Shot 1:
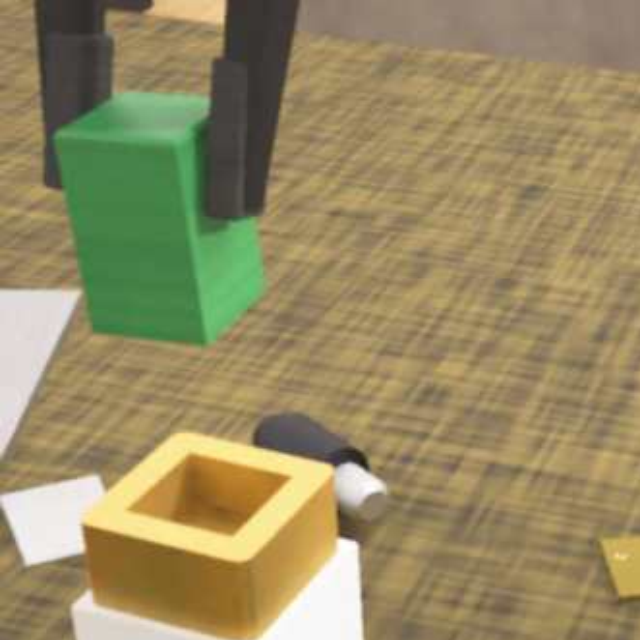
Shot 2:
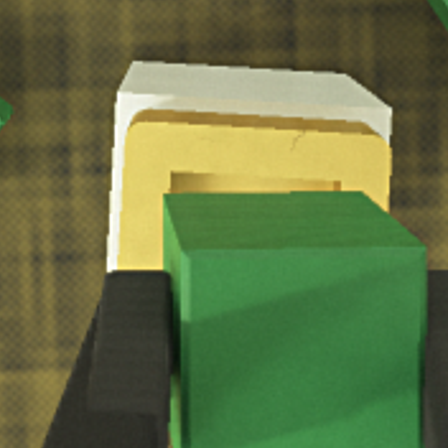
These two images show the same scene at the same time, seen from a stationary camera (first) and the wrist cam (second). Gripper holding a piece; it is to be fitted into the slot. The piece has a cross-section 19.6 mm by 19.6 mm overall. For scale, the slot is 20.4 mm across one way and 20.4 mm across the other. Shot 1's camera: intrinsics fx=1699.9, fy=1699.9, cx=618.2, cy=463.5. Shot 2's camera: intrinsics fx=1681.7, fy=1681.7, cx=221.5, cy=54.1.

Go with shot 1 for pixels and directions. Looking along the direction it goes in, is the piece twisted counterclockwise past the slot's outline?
Yes.
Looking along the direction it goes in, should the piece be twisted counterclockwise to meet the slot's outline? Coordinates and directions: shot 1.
No.
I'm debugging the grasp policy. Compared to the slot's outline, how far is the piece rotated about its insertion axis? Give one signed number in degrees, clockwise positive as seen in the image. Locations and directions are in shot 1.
-4°
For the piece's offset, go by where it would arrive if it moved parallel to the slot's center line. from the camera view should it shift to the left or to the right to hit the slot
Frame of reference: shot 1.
to the right
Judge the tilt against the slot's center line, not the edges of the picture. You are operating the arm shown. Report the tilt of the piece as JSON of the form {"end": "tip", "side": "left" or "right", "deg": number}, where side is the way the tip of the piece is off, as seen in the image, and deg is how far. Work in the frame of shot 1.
{"end": "tip", "side": "right", "deg": 3}
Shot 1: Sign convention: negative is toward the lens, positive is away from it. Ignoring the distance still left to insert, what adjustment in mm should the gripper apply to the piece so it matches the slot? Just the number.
3.2
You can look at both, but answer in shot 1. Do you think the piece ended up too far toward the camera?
Yes
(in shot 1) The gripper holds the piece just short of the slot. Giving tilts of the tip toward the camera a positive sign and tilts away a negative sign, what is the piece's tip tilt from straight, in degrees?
+2°
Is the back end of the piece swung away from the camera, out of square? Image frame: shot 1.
Yes
